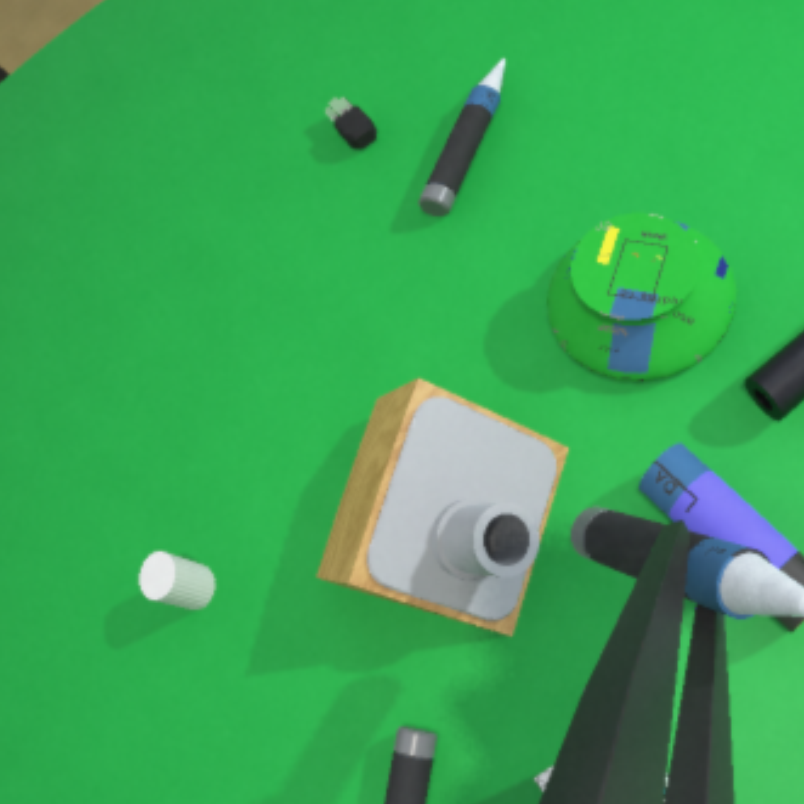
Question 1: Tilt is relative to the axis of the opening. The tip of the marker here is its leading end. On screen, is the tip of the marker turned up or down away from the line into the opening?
up
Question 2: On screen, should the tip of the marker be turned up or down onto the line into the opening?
down
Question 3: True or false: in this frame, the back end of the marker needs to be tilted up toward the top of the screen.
True
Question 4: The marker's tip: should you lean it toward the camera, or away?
toward
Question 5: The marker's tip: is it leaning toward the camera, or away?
away
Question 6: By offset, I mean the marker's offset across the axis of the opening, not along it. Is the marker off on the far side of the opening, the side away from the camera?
Yes
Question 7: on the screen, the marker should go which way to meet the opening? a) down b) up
a
